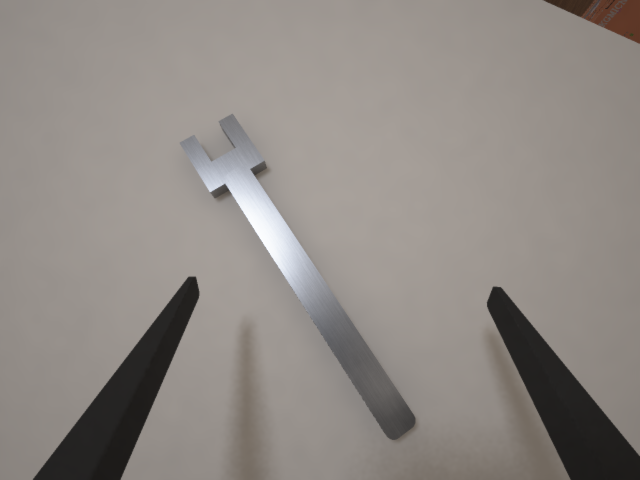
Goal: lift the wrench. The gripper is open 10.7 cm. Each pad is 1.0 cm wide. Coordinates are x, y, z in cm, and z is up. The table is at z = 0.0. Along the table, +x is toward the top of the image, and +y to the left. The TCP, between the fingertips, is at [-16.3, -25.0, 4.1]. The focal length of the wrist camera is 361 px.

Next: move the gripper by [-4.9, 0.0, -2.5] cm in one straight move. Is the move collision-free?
Yes.
